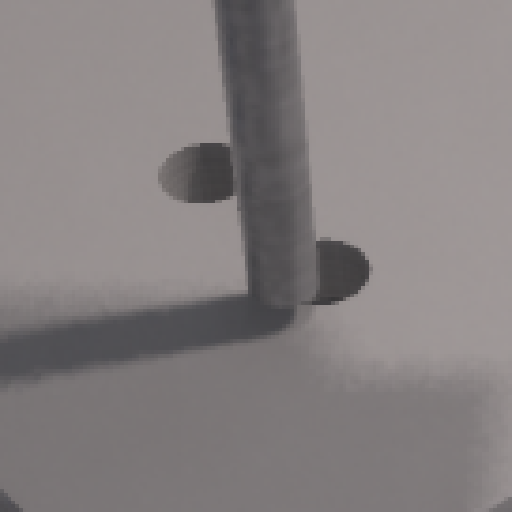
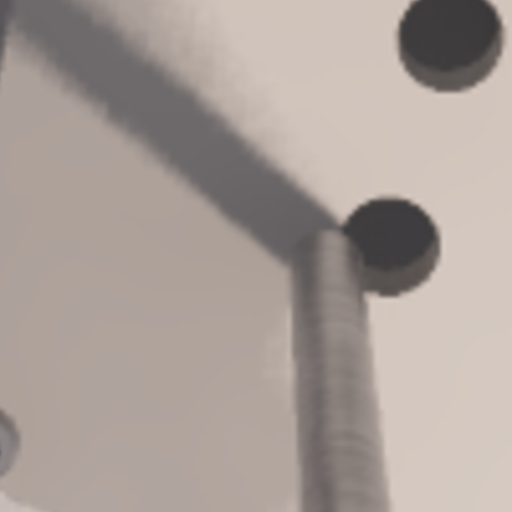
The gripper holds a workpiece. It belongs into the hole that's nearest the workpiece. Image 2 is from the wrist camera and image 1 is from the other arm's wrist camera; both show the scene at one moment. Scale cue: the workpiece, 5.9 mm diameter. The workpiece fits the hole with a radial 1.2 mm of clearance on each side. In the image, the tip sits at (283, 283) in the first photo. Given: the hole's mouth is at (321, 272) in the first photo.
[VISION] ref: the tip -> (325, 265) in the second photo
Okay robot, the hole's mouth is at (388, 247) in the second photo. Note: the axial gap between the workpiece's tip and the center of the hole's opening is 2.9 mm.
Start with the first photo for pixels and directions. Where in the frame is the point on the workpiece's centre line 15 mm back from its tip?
(268, 138)

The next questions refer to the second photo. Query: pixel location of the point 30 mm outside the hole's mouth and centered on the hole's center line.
(395, 378)

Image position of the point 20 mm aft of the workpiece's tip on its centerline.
(333, 363)

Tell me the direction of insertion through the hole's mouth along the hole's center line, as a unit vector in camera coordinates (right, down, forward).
[0.05, -0.45, 0.89]

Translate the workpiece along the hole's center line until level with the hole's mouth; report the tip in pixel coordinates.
(325, 254)

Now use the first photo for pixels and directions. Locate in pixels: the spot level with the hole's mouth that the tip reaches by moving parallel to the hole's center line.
(288, 308)

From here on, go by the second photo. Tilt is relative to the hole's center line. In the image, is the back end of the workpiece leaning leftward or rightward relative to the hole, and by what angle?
Rightward, 2°

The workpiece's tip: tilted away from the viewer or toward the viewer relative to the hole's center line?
toward

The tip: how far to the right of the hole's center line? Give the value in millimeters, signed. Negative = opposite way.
-5.1

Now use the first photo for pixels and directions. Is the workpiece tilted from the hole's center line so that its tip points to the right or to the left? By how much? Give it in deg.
left, 3 deg

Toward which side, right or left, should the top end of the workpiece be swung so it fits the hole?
left
